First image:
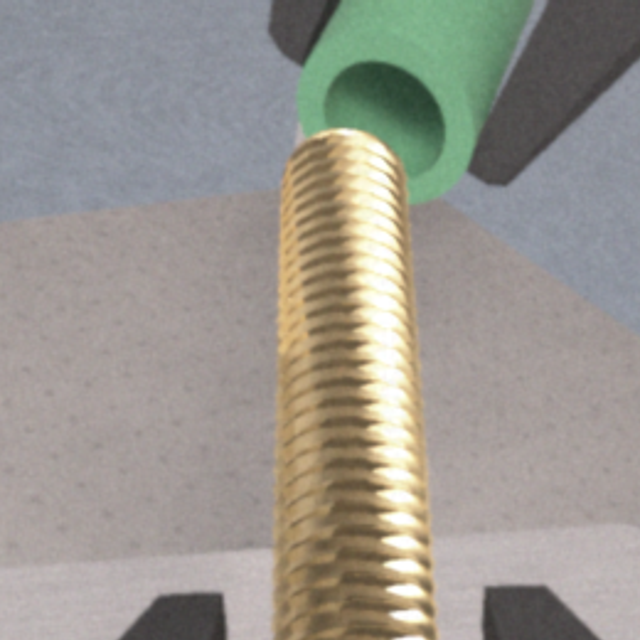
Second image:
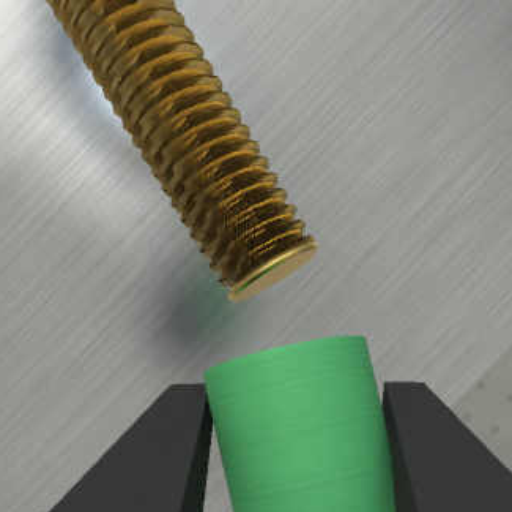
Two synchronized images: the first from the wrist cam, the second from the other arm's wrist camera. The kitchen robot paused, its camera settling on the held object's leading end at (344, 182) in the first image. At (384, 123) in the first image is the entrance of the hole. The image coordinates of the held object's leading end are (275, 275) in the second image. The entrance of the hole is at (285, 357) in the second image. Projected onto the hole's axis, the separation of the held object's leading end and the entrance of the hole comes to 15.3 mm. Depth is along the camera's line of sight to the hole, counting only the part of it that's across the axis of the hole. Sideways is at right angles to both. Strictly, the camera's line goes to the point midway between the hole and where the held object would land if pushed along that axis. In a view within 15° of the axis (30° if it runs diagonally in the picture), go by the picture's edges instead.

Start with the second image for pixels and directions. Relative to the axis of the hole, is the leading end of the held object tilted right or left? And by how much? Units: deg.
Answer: Right, 18°
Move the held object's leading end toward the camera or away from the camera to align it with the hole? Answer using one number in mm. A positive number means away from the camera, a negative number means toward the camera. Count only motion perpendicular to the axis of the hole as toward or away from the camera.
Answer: -1
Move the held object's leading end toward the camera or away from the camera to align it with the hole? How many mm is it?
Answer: Toward, 1 mm
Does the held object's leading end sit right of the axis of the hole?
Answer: Yes
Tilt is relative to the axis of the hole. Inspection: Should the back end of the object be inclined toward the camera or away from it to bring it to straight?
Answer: The back end should be inclined 6° away from the camera.
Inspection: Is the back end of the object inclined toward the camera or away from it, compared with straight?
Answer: The back end is inclined 6° toward the camera.
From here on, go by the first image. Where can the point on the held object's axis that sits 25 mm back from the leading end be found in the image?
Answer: (346, 295)
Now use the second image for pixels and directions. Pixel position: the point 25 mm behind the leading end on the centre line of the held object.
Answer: (204, 157)
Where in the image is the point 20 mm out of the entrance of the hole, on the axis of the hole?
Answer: (260, 252)
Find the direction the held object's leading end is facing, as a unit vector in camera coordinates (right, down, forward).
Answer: [0.52, 0.85, 0.06]
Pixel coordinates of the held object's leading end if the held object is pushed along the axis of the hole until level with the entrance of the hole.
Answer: (294, 356)
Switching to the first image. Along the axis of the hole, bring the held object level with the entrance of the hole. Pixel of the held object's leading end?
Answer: (373, 124)
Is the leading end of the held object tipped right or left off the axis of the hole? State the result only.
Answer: Left
